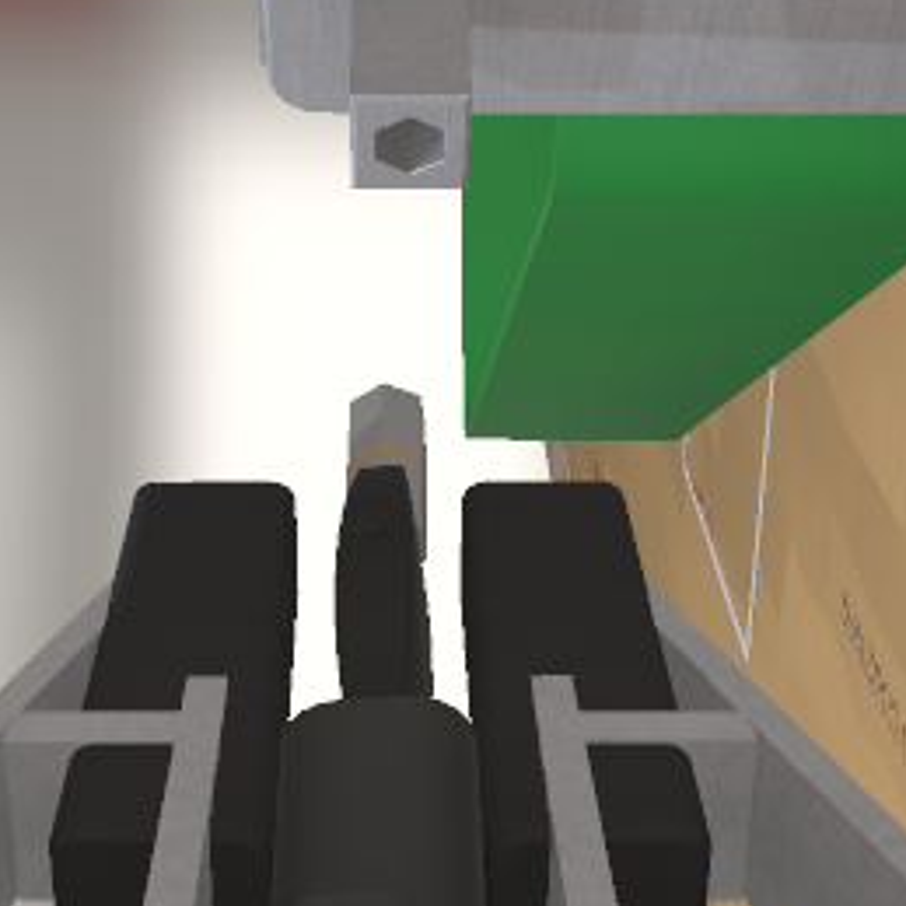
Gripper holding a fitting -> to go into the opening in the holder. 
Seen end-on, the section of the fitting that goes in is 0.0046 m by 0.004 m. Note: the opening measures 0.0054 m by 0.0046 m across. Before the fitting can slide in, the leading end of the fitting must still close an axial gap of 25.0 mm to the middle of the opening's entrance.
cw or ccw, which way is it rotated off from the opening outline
ccw

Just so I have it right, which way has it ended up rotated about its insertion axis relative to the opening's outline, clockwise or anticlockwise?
Anticlockwise

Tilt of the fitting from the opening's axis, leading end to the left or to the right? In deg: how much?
Right, 0.4 deg

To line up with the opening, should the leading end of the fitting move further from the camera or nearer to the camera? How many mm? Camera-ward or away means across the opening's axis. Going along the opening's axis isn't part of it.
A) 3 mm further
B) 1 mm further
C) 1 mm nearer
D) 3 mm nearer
A

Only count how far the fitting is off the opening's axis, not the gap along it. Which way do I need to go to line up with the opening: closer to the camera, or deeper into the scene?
Deeper into the scene.

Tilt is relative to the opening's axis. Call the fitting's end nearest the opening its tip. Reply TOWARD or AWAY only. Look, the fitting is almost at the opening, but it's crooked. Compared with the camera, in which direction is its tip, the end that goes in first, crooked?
AWAY

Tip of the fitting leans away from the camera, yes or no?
Yes
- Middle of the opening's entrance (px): (410, 146)
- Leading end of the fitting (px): (388, 412)
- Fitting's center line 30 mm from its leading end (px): (381, 891)
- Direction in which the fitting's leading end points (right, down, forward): [0.02, -0.54, 0.84]
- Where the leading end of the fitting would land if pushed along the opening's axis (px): (388, 113)
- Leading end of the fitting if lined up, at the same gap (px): (413, 445)
